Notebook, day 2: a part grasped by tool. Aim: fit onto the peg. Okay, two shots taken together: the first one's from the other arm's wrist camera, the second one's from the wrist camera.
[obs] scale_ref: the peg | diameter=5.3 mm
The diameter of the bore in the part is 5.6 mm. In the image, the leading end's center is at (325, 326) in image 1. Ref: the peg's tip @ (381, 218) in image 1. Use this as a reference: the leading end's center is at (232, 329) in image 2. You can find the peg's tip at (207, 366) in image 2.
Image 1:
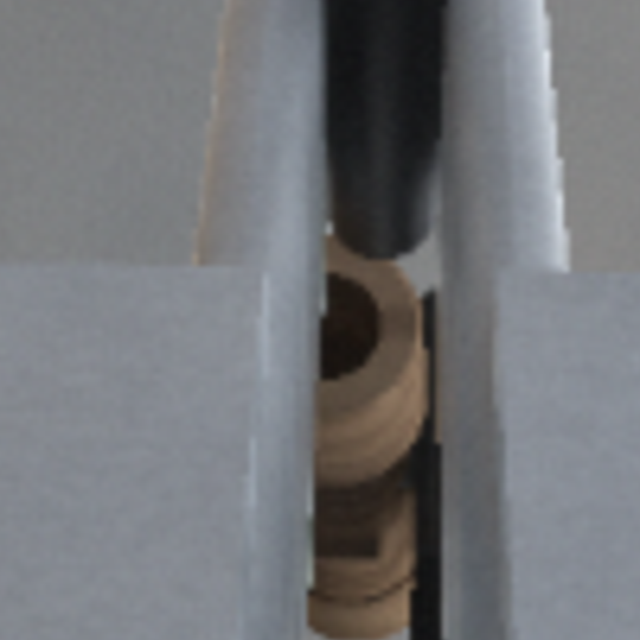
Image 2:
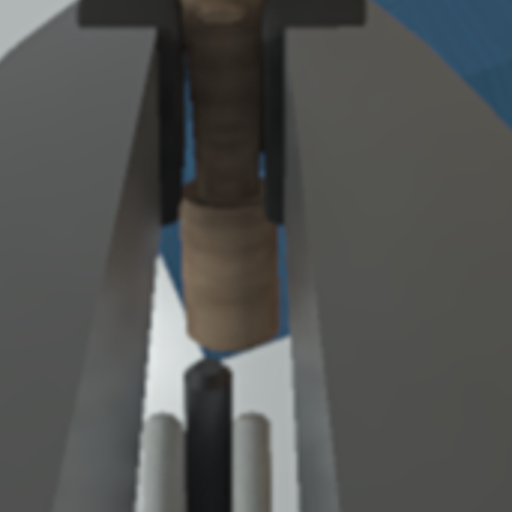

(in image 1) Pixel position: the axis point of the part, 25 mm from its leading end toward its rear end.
(340, 440)
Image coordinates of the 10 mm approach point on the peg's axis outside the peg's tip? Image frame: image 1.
(380, 295)
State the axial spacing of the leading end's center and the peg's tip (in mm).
6.5 mm
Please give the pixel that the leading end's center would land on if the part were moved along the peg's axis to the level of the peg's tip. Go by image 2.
(233, 384)
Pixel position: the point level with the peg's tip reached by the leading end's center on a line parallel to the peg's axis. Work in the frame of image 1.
(324, 277)
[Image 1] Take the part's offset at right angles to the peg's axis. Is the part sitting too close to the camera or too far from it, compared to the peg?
Too close
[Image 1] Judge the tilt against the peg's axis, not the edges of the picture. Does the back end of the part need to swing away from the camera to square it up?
No
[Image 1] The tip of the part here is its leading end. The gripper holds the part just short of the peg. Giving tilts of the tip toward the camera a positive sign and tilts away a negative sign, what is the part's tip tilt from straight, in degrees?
+7°
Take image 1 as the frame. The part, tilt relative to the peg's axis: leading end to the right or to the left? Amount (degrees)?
Left, 1°
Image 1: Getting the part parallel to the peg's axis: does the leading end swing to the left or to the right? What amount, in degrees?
Right, 1°
